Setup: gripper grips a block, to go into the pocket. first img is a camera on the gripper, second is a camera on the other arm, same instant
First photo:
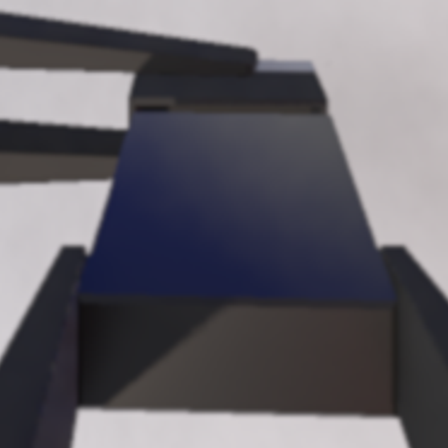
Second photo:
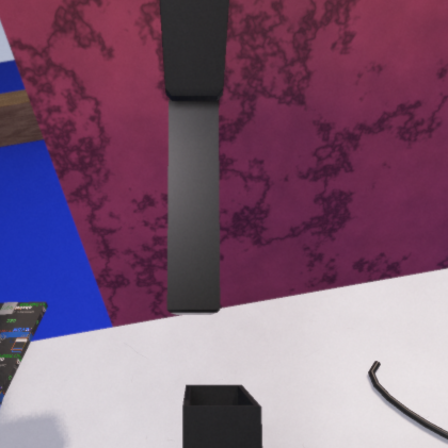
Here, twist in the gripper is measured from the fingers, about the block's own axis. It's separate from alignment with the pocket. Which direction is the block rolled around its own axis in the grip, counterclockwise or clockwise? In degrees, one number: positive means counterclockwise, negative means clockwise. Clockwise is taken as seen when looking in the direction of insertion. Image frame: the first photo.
0
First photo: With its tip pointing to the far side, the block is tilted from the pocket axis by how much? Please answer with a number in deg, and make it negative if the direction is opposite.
0
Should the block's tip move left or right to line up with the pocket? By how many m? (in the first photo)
Left, 0.0008 m
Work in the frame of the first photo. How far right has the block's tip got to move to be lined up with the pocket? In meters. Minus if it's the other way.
-0.0008
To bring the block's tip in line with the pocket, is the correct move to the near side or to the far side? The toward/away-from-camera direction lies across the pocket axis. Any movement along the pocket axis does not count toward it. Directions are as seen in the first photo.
Far side
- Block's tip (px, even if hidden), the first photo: (231, 148)
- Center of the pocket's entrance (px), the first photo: (227, 143)
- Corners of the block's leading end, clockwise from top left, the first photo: (137, 115), (327, 117), (327, 182), (137, 179)
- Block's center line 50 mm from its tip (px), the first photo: (233, 261)
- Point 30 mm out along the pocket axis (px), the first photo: (231, 194)
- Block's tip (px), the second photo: (193, 313)
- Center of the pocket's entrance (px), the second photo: (217, 393)
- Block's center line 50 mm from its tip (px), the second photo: (193, 165)
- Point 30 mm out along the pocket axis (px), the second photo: (216, 298)
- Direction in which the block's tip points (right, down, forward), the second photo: [0.00, 0.99, -0.13]
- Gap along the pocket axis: 0.0250 m
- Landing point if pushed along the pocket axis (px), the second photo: (193, 393)
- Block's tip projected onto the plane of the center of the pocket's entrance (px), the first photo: (228, 111)
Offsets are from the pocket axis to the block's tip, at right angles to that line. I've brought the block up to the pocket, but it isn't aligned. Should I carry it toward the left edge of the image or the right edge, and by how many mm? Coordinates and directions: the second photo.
The right edge, 7.4 mm
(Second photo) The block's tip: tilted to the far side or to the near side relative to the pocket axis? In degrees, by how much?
Far side, 1°
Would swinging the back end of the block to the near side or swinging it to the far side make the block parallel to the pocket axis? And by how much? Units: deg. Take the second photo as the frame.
Far side, 1°
